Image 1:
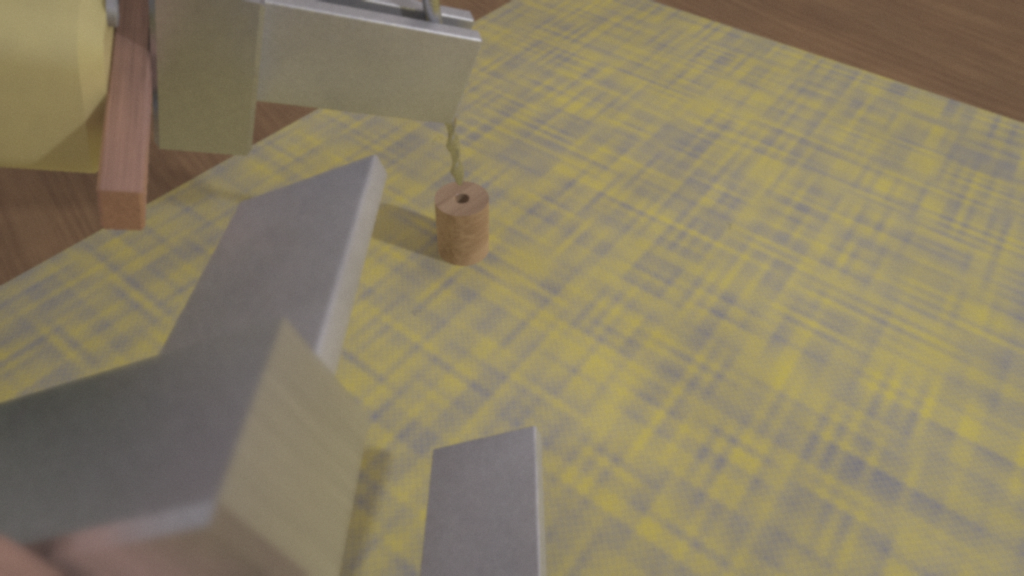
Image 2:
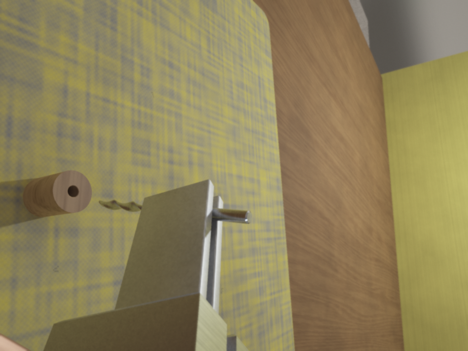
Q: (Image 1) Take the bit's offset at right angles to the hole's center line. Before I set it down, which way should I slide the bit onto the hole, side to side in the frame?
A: Right

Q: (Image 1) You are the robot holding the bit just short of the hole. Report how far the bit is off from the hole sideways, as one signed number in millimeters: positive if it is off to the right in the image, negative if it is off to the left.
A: -0.7 mm

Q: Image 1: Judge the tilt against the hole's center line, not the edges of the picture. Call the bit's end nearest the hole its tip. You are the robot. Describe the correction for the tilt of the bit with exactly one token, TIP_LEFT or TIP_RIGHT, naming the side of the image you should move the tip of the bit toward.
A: TIP_LEFT

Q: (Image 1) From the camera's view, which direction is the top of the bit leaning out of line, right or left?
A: Left

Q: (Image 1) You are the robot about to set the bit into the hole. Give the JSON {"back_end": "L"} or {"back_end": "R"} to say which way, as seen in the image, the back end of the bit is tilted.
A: {"back_end": "L"}

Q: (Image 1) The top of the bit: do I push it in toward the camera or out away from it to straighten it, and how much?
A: Out away from the camera, 8 degrees

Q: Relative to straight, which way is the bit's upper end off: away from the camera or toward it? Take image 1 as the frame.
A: Its upper end is off toward the camera.

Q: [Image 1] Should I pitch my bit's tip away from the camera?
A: No.

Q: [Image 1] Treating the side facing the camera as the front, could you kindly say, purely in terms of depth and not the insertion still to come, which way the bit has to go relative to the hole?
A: Toward the back

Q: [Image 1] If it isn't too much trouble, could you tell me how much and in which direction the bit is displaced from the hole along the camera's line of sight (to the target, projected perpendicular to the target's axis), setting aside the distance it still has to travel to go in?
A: 7.1 mm toward the camera
